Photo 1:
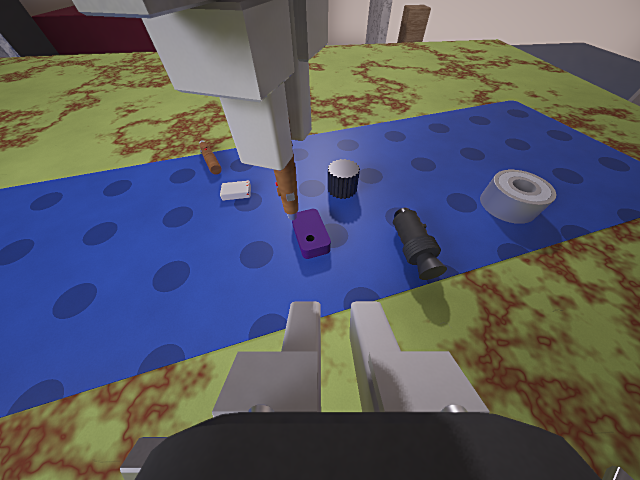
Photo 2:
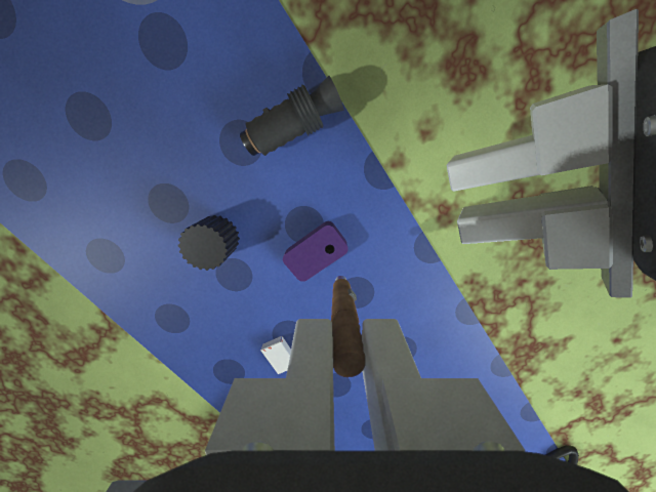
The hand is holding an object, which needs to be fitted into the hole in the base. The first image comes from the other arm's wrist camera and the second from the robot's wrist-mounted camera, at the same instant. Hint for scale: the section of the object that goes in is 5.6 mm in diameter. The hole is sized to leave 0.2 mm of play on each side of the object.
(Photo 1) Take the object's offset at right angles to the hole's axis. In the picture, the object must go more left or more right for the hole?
More right
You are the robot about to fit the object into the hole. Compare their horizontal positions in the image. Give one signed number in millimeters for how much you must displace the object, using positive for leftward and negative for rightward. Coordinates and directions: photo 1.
-9.7 mm
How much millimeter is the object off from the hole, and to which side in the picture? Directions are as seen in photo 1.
9.7 mm to the left
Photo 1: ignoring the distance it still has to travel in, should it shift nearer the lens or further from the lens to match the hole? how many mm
further from the lens, 1.5 mm
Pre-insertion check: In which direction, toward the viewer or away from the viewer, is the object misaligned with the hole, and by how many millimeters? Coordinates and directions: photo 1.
Toward the viewer, 1.5 mm
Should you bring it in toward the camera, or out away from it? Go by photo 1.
Out away from it
